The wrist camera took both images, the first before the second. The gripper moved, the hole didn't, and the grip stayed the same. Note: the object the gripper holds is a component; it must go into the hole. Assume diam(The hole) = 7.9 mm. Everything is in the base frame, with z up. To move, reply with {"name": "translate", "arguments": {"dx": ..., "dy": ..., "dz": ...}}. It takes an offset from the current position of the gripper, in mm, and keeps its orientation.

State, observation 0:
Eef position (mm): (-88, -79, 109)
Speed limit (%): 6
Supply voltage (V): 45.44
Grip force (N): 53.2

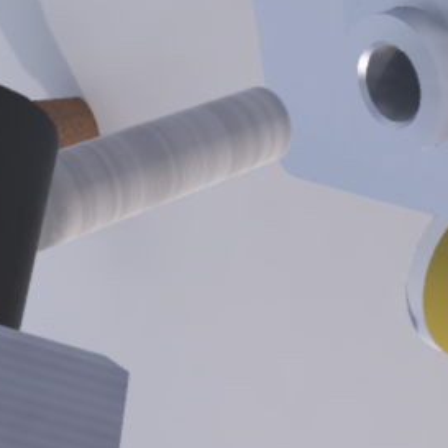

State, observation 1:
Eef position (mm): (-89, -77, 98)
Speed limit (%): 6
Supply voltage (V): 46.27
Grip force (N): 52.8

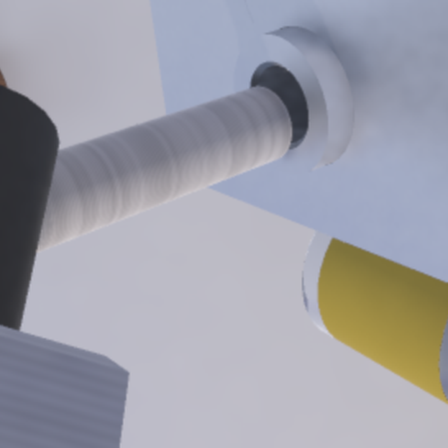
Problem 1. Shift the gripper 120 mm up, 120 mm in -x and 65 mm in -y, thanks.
{"name": "translate", "arguments": {"dx": -120, "dy": -65, "dz": 120}}
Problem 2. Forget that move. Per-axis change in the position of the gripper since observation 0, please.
(-1, 2, -11)
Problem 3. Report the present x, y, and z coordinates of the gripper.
(-89, -77, 98)
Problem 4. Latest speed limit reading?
6%
